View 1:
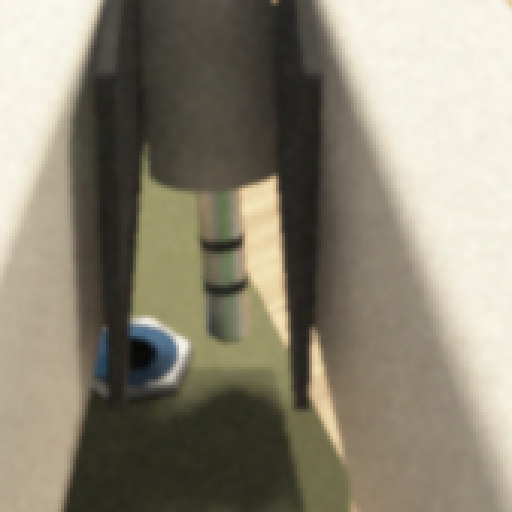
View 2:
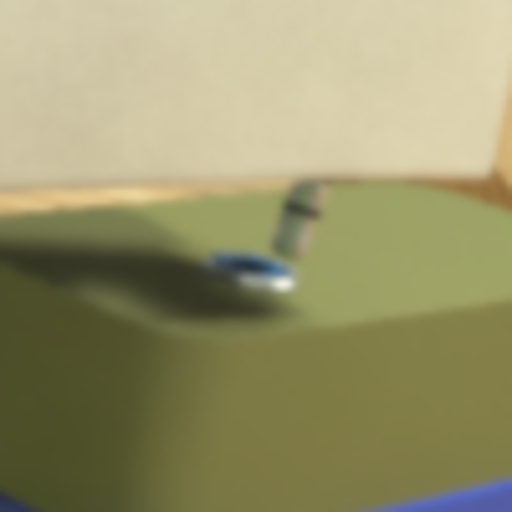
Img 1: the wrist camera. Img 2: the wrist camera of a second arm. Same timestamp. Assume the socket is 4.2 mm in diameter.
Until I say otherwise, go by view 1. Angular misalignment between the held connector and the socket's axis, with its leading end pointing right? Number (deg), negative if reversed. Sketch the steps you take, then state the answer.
Leading end at [229, 336]
20 mm back along its center line: [210, 91]
If it were straight, that would be at [231, 114]
The difference has a component of 18.9 px left
At about 13.63 px/mm, that's 18.9 / 13.63 = 1.4 mm
Its back end leans asin(1.4 / 20) = 4° that way, so its leading end points right
Final answer: 4
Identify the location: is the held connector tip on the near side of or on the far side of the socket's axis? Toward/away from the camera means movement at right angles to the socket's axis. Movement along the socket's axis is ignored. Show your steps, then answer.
View 1: leading end at [229, 336], socket at [131, 354]
View 2: leading end at [285, 257], socket at [251, 265]
Let g be the gap along the axis, d the offset away from view 1's camera, and s the offset to the right in view 1
s ≈ 7.8 mm
In view 1 it looks 1.0 mm out along the axis: 0.77 g + 0.64 d - 0.03 s = 1.0
In view 2 it looks 3.0 mm across the axis (right is positive): 0.79 d + 0.61 s = 3.0
Solving: g = 3.5 mm, d = -2.2 mm
Final answer: near side
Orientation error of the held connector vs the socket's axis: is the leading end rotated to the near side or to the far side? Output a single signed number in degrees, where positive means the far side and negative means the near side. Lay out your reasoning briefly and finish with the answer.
Leading end at [229, 336]
20 mm back along its center line: [210, 91]
If it were straight, that would be at [231, 114]
The difference has a component of 29.1 px to the far side
At about 6.89 px/mm, that's 29.1 / 6.89 = 4.2 mm
Its back end leans asin(4.2 / 20) = 12° that way, so its leading end points to the near side
Final answer: -12
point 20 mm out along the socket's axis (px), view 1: [125, 140]
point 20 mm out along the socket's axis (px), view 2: [291, 64]
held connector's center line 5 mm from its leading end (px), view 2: [302, 206]
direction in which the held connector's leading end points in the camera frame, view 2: [-0.32, 0.95, 0.01]
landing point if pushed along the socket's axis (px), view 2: [278, 292]
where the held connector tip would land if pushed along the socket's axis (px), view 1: [229, 370]
